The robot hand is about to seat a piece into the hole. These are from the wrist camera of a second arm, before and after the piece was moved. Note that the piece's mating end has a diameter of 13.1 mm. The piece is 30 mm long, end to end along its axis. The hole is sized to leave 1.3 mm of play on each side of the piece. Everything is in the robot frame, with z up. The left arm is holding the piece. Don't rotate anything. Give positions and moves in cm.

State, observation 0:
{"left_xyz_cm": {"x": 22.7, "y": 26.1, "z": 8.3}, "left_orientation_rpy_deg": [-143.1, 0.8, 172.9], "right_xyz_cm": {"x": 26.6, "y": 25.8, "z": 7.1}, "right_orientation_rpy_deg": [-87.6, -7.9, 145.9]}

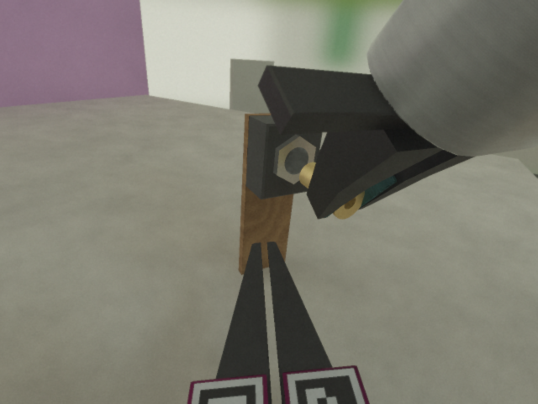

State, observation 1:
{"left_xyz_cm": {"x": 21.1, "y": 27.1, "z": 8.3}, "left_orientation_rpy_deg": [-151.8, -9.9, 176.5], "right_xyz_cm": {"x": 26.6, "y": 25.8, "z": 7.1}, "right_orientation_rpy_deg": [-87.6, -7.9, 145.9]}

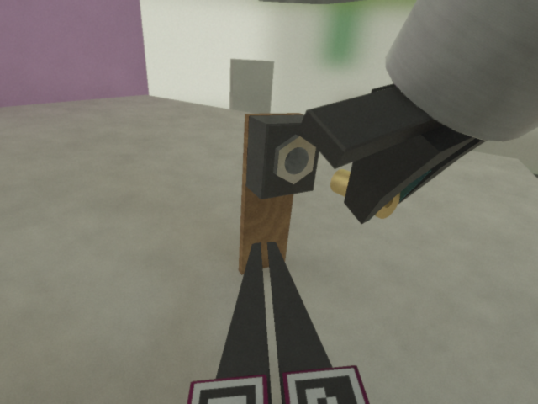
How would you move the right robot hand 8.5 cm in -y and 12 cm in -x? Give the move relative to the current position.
{"x": -12.0, "y": -8.5, "z": 0.0}
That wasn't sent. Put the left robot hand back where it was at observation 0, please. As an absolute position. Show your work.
Now at {"x": 21.1, "y": 27.1, "z": 8.3}
Move by {"x": 1.6, "y": -1.0, "z": 0.0}
x: 21.1 + 1.6 = 22.7
y: 27.1 - 1.0 = 26.1
z: 8.3 + 0.0 = 8.3
Answer: {"x": 22.7, "y": 26.1, "z": 8.3}
